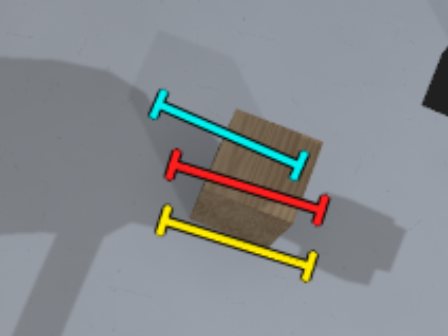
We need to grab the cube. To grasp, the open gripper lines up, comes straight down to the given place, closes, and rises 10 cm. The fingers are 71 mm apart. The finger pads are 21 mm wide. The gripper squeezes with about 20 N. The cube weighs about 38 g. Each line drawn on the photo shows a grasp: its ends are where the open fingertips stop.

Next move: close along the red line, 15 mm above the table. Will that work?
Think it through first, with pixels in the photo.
Open fingertips: [173, 164] and [320, 210]
Way in: clear.
The fingers overlap it by 25 mm from their tips.
Width at the pads: 41 mm
Once gripped, the pads press on it head-on.
Weight: about 38 g
Center of mass: [252, 182], 1 mm horizontally from the middle of where it's gripped
The pads can hold that.
Answer: Yes.
